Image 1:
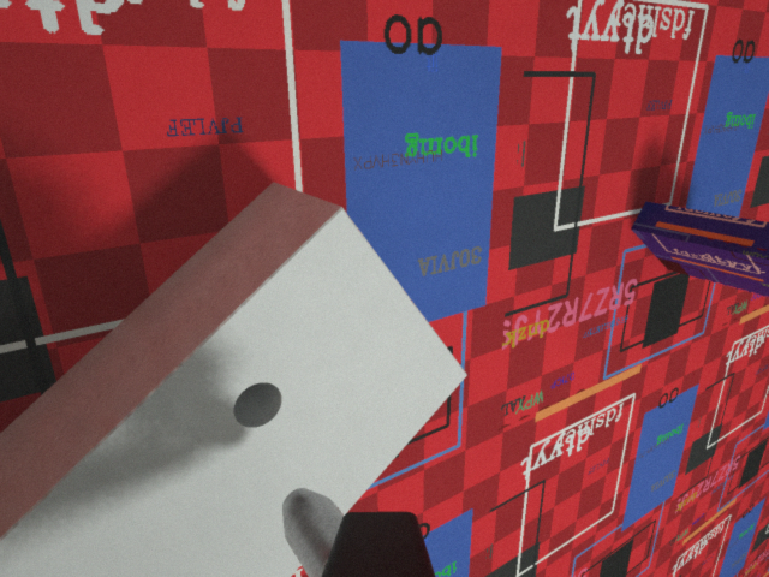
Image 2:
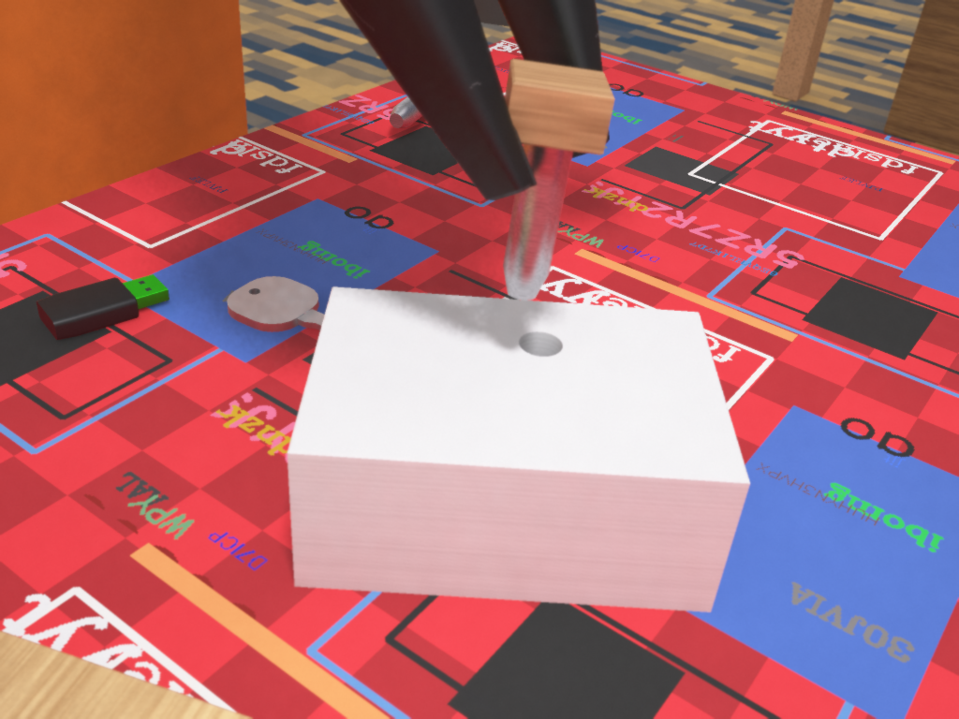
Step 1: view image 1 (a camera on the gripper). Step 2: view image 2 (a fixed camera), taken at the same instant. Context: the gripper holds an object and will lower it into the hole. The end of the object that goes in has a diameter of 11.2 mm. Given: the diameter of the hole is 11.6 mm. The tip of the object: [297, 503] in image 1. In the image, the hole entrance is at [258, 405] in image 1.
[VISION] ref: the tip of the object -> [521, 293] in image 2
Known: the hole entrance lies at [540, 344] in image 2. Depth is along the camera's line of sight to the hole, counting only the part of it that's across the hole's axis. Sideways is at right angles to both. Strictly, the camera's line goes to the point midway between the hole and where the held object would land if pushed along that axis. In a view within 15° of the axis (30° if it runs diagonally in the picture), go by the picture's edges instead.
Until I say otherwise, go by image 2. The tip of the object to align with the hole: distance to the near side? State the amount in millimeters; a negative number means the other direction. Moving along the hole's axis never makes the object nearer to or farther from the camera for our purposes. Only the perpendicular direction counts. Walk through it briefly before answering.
Image 2: leading end at [521, 293], hole at [540, 344]
Image 1: leading end at [297, 503], hole at [258, 405]
Let g be the gap along the axis, d the offset away from image 2's camera, and s the offset to the right in image 2
s ≈ -6.3 mm
In image 2 it looks 11.4 mm out along the axis: 0.83 g + 0.56 d + 0.01 s = 11.4
In image 1 it looks 21.5 mm out along the axis: 0.59 g - 0.8 d - 0.11 s = 21.5
Solving: g = 20.9 mm, d = -10.6 mm
Answer: -10.6
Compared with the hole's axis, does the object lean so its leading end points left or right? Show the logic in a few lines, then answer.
Leading end at [521, 293]
50 mm back along its center line: [559, 86]
If it were straight, that would be at [543, 92]
The difference has a component of 14.3 px right
At about 4.68 px/mm, that's 14.3 / 4.68 = 3.1 mm
Its rear end leans asin(3.1 / 50) = 4° that way, so its leading end points left
Answer: Left
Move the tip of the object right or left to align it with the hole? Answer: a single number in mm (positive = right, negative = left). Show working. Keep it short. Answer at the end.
Leading end at [521, 293], hole at [540, 344]
Gap along the axis ≈ 21.0 mm
Pushed straight in, it lands at [513, 364]
Its miss has a component of 24.4 px left
Scale that way ≈ 3.9 px/mm
Offset = 24.4 / 3.9 = 6.3 mm
Answer: 6.3
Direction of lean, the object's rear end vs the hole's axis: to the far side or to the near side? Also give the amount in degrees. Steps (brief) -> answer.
Leading end at [521, 293]
50 mm back along its center line: [559, 86]
If it were straight, that would be at [543, 92]
The difference has a component of 8.6 px to the far side
At about 1.64 px/mm, that's 8.6 / 1.64 = 5.2 mm
Its rear end leans asin(5.2 / 50) = 6° that way, so its leading end points to the near side
Answer: Far side, 6°
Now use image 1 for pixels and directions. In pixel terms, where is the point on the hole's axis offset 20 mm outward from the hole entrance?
[291, 453]
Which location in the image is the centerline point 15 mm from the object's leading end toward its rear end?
[329, 547]
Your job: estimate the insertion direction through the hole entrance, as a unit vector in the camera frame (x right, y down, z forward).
[-0.53, -0.29, 0.80]
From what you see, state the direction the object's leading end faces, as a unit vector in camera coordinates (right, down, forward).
[-0.52, -0.18, 0.83]
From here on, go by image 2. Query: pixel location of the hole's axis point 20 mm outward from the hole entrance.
[549, 278]
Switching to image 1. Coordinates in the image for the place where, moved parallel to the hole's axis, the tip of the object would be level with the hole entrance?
[263, 448]
